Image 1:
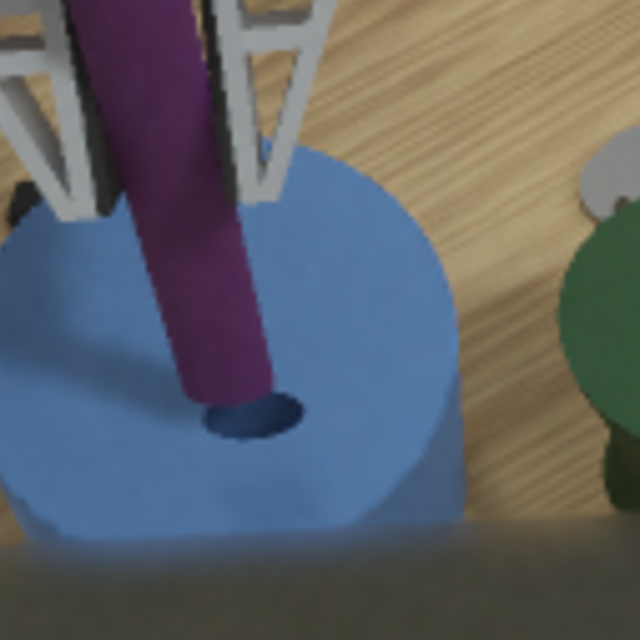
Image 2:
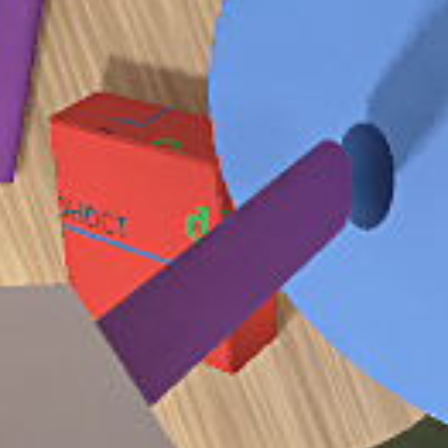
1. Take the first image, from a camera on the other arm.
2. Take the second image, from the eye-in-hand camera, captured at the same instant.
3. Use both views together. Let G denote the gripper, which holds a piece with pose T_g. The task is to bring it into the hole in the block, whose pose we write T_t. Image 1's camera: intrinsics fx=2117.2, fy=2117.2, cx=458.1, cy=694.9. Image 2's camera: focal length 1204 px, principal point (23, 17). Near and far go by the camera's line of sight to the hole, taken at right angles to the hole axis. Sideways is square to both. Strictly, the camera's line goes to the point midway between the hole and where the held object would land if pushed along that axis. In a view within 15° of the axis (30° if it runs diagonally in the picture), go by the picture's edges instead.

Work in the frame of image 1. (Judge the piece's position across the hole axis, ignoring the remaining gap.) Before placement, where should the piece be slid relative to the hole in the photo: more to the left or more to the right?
It should be slid more to the right.
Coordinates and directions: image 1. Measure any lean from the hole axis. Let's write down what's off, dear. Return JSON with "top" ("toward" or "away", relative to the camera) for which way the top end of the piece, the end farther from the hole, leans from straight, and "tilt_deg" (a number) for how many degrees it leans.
{"top": "away", "tilt_deg": 2}
